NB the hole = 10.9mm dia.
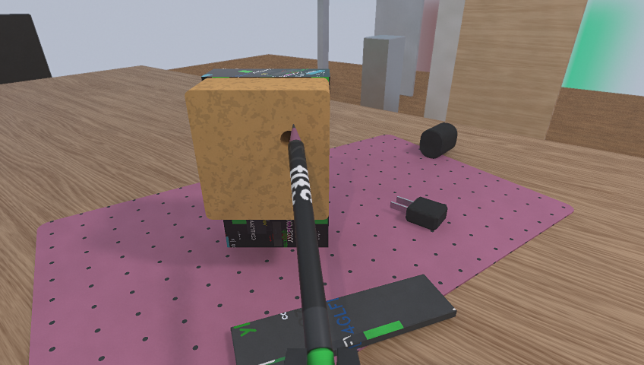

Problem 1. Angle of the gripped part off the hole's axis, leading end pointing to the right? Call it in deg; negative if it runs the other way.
-11
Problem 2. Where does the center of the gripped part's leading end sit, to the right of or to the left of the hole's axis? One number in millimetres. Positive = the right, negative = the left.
0.2
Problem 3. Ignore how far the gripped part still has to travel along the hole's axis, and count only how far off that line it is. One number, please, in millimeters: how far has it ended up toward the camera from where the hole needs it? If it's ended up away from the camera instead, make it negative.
+9.9 mm
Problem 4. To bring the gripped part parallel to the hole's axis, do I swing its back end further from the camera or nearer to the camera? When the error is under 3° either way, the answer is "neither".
Nearer
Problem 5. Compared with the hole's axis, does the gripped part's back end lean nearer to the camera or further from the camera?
Further
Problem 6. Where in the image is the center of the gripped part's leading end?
(293, 124)
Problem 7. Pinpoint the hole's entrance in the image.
(289, 139)
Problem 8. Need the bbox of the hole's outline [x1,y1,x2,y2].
[280, 130, 298, 148]
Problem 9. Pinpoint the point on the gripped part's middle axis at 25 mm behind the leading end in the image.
(296, 152)
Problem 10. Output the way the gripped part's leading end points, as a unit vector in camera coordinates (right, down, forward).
[-0.12, -0.69, 0.71]
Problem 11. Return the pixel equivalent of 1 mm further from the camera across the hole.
1.6
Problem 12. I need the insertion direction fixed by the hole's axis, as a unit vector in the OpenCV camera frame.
[0.00, -0.46, 0.89]
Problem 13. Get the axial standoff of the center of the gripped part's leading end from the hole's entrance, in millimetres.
1.5
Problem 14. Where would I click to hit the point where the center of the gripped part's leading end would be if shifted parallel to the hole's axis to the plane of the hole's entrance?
(293, 123)
